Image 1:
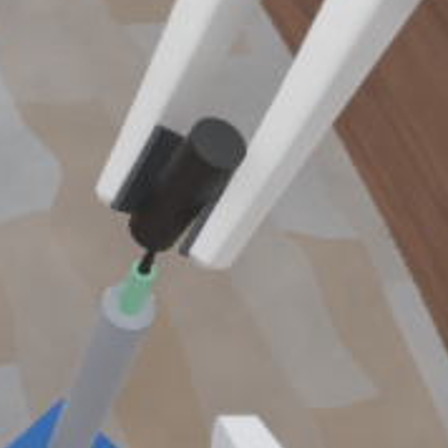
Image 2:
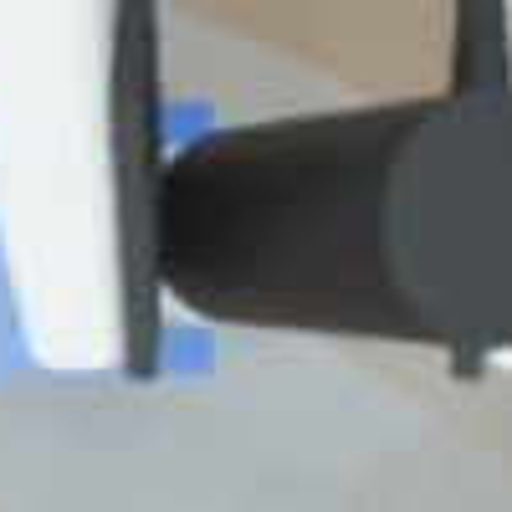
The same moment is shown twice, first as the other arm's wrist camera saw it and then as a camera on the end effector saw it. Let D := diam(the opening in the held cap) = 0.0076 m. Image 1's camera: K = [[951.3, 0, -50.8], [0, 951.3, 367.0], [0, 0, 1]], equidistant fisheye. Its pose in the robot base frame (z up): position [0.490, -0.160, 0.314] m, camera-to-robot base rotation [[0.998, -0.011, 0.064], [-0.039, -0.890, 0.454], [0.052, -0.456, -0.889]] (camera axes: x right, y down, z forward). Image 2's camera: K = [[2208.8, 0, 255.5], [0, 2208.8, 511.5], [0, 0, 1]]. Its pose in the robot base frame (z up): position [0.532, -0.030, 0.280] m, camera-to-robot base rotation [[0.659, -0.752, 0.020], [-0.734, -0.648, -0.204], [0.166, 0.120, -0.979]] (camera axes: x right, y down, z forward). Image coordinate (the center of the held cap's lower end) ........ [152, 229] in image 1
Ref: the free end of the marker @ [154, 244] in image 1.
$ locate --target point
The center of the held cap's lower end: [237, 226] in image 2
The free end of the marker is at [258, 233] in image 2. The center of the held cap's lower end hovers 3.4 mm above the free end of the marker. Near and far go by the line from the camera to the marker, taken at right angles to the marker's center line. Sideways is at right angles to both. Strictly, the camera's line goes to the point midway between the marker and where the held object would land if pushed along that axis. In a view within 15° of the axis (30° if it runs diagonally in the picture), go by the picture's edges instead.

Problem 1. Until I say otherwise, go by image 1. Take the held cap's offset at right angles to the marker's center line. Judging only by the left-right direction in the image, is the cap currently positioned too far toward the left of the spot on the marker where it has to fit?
Yes

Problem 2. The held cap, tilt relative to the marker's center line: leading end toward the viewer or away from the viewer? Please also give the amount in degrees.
away, 4°

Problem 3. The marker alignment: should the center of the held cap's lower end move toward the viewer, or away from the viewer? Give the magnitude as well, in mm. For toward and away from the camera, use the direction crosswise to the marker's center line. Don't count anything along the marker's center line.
toward, 1.0 mm

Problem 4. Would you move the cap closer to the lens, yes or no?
Yes

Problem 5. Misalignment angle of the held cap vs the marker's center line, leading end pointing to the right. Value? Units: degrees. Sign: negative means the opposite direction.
-9

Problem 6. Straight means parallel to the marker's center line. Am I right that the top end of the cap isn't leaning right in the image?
No
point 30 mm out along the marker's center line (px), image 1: [189, 156]
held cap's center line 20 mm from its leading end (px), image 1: [188, 182]
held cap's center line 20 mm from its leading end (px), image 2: [370, 223]
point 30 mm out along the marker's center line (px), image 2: [367, 231]
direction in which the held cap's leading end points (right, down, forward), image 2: [-0.34, -0.11, 0.94]
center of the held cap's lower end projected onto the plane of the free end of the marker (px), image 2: [228, 226]
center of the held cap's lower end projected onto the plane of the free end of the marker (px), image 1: [149, 238]

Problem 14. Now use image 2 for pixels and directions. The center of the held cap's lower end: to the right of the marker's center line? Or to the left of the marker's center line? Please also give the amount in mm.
left, 1.8 mm

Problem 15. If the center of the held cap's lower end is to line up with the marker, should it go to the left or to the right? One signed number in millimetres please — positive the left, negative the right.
-1.8
